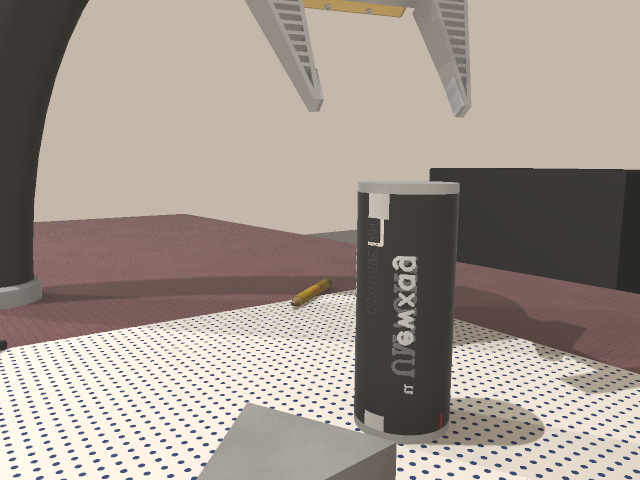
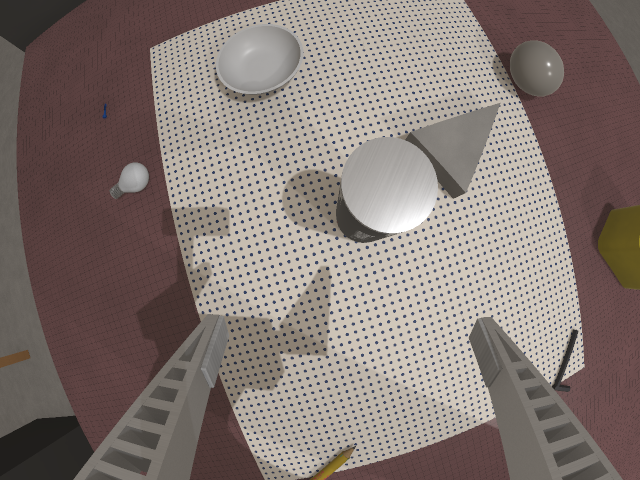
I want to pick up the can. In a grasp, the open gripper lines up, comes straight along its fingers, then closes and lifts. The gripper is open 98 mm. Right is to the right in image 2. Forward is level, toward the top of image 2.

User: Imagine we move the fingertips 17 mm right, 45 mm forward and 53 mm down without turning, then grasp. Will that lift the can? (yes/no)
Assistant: no

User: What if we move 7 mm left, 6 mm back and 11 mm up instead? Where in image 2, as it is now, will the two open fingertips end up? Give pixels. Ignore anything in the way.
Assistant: (199, 345) and (466, 350)

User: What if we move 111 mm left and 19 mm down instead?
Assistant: (64, 299) and (212, 319)
